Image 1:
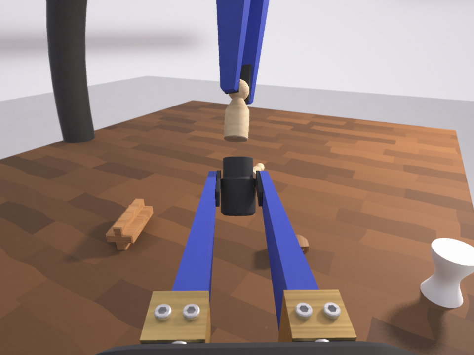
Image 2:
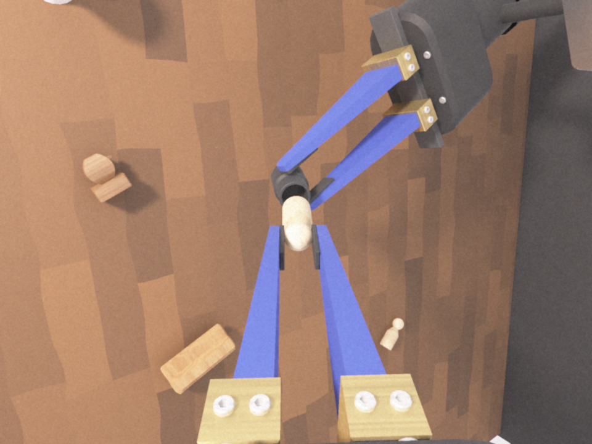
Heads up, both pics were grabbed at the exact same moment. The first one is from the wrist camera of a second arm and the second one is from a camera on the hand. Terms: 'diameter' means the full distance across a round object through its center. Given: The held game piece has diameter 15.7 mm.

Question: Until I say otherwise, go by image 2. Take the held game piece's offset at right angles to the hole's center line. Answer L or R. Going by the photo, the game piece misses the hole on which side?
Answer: L
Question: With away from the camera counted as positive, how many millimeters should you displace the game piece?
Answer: -1.6 mm
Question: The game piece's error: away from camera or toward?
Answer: Away from the camera.
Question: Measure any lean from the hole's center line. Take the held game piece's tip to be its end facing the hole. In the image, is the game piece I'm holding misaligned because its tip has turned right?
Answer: Yes
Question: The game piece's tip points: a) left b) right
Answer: b
